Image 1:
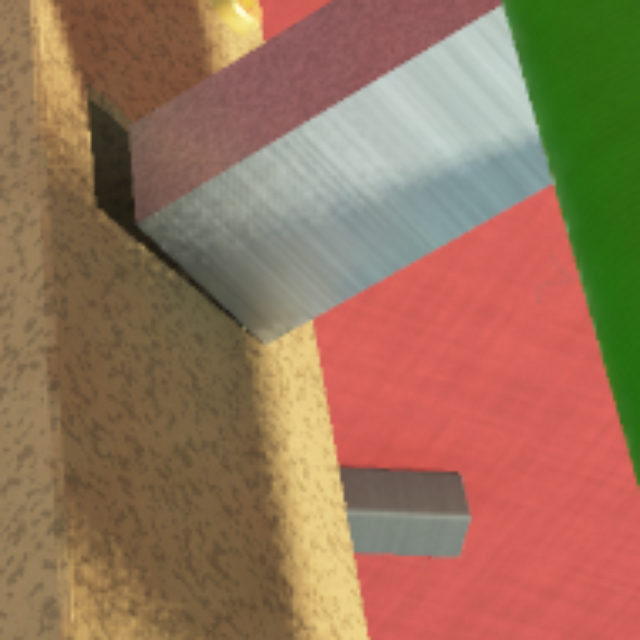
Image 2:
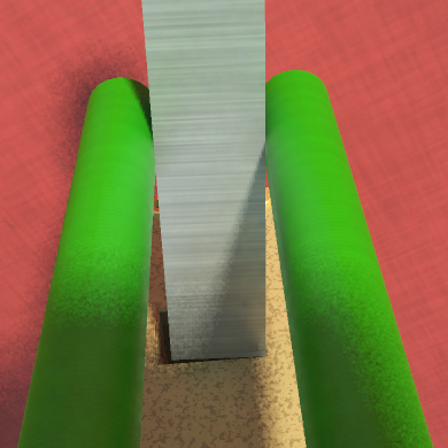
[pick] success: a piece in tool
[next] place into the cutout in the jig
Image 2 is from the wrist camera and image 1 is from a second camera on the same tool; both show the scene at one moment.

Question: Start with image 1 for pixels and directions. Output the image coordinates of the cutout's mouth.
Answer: (175, 213)
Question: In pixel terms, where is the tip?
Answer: (196, 235)
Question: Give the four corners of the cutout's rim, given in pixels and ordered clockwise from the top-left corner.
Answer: (91, 90), (242, 220), (260, 337), (101, 205)
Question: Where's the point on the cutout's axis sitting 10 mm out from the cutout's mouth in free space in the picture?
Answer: (285, 138)
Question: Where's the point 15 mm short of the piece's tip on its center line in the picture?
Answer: (373, 131)
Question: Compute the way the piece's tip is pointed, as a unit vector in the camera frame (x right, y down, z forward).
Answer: [-0.78, 0.52, 0.36]
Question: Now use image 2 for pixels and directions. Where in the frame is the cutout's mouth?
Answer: (209, 331)
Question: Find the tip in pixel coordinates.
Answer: (217, 334)
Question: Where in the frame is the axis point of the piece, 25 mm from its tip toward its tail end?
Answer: (212, 211)
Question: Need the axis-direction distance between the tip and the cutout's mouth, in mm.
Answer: 1
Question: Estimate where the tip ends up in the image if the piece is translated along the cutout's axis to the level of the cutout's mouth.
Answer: (218, 337)
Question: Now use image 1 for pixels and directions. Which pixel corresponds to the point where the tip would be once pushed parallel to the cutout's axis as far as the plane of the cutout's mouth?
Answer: (190, 240)
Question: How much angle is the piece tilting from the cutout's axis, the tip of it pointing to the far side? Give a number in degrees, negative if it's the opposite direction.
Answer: -1
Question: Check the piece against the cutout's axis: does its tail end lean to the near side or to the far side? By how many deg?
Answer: 1° to the far side
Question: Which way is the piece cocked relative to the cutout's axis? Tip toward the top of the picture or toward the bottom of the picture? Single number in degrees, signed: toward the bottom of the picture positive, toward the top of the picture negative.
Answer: -3
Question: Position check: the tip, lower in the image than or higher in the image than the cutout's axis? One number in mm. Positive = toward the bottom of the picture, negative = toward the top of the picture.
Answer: 2
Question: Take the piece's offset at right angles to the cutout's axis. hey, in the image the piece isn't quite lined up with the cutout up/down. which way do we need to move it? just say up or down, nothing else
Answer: up
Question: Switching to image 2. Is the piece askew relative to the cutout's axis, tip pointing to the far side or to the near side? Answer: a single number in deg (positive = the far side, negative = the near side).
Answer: 1
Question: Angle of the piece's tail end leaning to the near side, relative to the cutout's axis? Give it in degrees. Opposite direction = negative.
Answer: 1
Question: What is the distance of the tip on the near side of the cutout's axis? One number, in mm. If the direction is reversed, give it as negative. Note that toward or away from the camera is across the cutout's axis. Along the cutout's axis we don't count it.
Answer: 2
